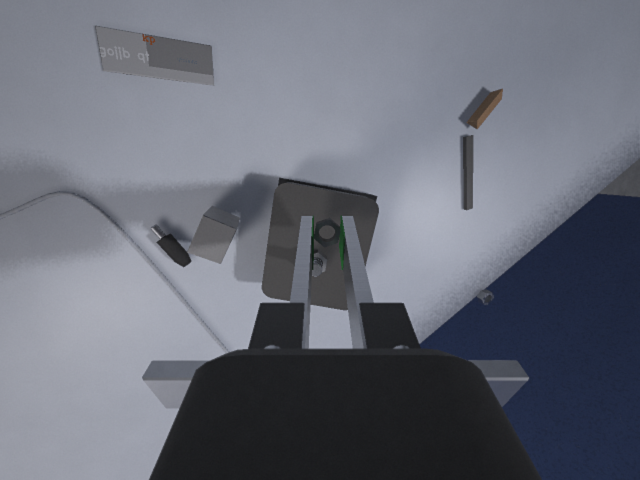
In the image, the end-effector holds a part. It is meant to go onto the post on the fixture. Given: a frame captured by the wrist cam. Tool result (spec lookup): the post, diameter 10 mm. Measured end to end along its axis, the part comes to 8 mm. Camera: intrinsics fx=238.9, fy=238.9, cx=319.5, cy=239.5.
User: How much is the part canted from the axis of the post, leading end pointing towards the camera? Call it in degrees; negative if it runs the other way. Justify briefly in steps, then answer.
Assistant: Leading end at (326, 231)
10 mm back along its center line: (327, 234)
If it were straight, that would be at (327, 234)
The difference has a component of 0.2 px nearer to the camera
At about 1.55 px/mm, that's 0.2 / 1.55 = 0.1 mm
Its tail end leans asin(0.1 / 10) = 1° that way, so its leading end points further from the camera
=> -1
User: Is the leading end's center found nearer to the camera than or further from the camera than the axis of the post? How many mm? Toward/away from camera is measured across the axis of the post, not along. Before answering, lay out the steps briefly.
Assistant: Leading end at (326, 231), post at (315, 270)
Gap along the axis ≈ 2.8 mm
Pushed straight on, it lands at (326, 230)
Its miss has a component of 40.0 px nearer to the camera
Scale that way ≈ 1.38 px/mm
Offset = 40.0 / 1.38 = 29.0 mm
=> 29.0 mm nearer
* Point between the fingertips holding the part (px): (326, 231)
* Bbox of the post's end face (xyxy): [308, 263, 322, 276]
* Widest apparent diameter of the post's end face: 13 px
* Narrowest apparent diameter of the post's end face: 13 px
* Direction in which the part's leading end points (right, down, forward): [0.01, -0.24, 0.97]
